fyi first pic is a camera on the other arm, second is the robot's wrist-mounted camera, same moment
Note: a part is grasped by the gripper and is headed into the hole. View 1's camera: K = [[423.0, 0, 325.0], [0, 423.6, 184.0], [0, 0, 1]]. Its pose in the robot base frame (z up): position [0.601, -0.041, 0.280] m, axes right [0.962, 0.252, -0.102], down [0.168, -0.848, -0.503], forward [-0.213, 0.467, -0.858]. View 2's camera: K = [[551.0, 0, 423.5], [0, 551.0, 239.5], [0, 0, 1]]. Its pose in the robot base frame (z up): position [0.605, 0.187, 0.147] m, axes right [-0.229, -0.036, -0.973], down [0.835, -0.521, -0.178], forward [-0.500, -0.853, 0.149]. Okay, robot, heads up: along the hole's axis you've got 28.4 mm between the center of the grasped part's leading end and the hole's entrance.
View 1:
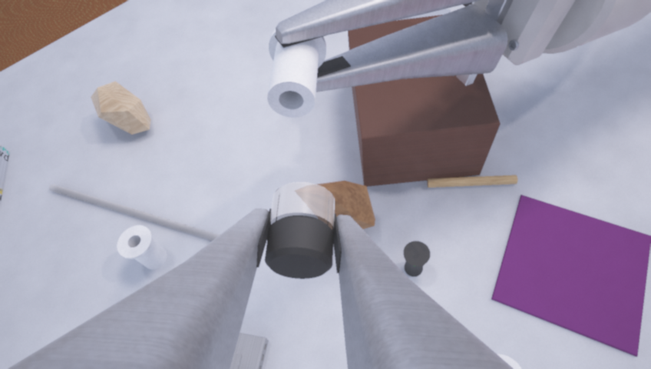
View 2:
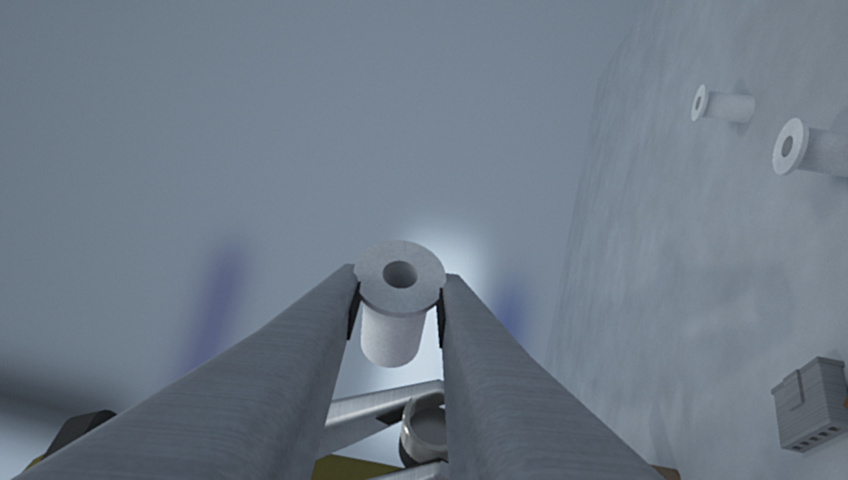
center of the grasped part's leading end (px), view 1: (291, 100)
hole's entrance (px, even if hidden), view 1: (304, 199)
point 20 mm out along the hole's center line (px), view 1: (307, 152)
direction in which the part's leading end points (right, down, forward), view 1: [-0.04, 0.80, -0.59]
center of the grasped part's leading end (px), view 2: (390, 341)
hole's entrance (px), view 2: (436, 418)
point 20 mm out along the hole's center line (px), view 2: (445, 385)
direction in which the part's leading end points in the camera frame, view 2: [-0.12, 0.67, 0.73]
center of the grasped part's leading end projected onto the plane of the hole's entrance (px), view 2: (385, 391)
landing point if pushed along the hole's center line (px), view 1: (282, 167)
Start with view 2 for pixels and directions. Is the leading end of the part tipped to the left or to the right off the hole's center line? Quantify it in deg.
left, 1°
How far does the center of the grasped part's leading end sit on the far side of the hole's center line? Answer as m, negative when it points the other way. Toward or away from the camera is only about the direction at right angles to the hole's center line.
+0.005
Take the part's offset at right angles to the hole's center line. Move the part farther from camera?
No
